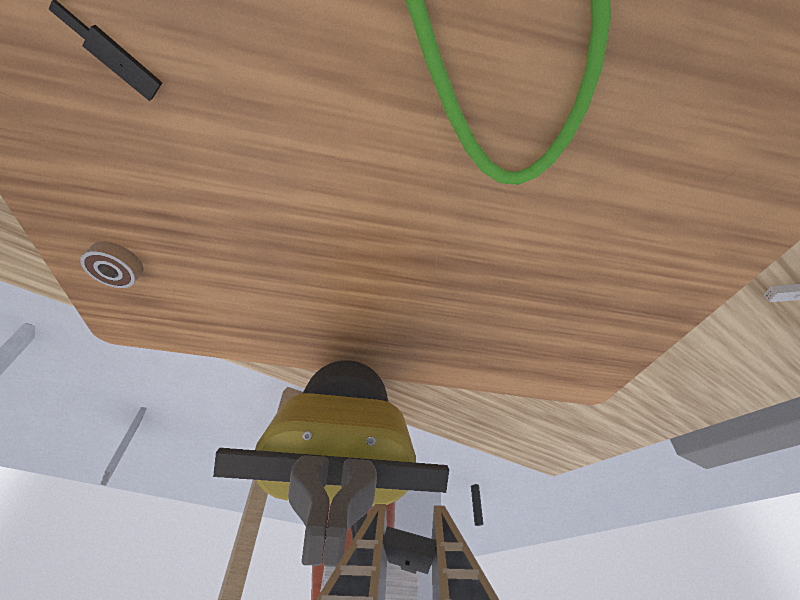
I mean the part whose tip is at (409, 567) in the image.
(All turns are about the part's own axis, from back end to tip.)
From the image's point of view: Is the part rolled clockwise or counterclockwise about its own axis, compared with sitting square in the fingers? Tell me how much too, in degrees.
12° clockwise
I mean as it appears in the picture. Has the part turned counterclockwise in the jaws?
No
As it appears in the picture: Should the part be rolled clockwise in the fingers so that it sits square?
No
